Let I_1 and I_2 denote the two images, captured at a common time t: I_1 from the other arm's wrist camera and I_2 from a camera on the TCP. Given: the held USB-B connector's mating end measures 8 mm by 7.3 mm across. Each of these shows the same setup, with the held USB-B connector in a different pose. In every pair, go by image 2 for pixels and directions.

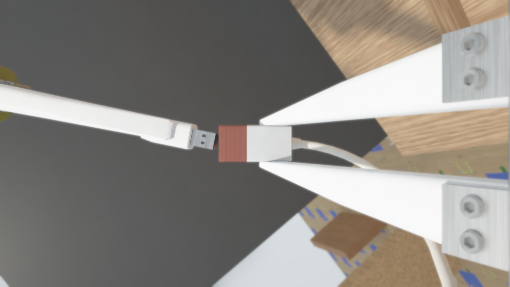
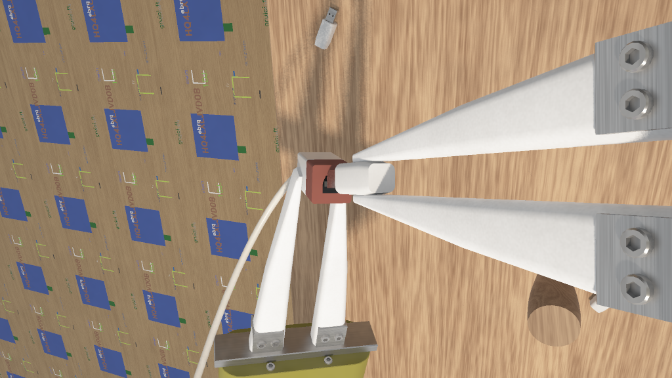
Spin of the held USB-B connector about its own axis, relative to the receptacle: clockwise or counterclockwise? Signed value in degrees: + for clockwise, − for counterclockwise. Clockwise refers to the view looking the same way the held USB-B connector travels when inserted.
1
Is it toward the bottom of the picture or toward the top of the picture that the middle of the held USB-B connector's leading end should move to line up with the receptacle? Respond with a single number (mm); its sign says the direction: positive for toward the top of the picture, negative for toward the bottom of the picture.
-2.6
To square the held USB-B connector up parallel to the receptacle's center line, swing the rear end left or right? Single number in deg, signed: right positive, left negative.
-12
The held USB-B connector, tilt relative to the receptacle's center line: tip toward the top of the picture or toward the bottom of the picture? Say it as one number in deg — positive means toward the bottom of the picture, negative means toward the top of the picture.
11

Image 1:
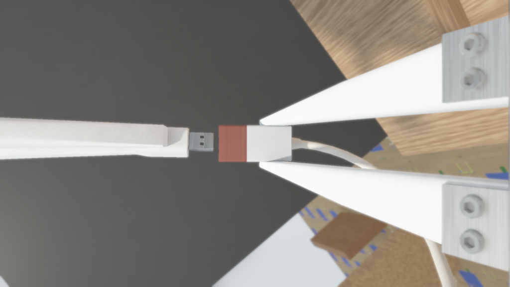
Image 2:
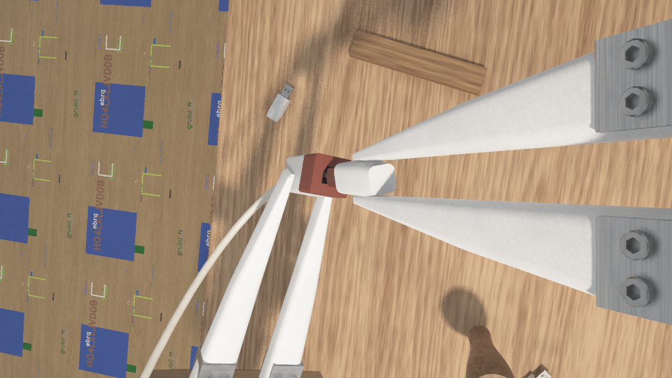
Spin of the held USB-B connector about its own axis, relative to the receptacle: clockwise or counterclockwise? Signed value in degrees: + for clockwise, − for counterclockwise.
-20
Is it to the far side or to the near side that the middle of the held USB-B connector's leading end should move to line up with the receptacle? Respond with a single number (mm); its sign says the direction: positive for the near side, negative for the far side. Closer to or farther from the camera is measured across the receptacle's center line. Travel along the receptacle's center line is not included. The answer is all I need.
0.1
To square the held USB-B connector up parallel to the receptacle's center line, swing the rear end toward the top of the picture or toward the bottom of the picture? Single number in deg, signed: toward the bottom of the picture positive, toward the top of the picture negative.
-3
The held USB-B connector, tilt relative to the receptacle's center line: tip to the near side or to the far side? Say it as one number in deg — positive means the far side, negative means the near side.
-1

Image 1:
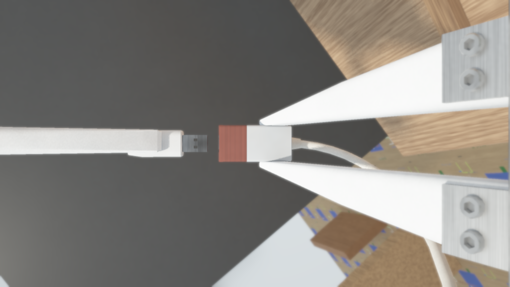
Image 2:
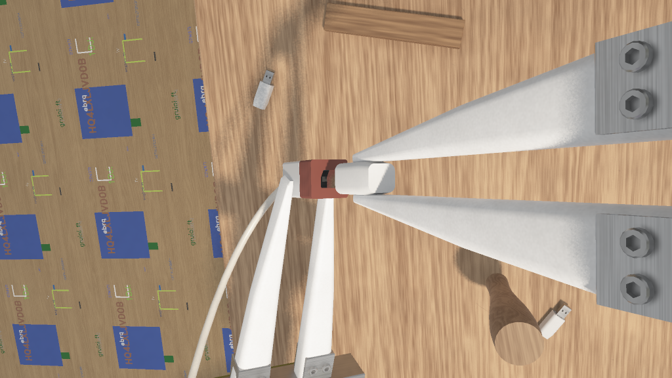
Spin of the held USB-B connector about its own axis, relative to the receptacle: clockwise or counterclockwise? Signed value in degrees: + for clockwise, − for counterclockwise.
0
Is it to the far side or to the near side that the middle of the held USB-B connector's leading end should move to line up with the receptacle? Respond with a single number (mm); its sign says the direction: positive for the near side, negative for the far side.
0.0
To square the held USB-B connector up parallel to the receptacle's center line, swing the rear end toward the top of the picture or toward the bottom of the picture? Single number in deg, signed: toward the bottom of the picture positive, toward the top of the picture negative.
0
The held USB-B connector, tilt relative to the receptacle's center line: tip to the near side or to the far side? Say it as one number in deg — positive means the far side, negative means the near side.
0
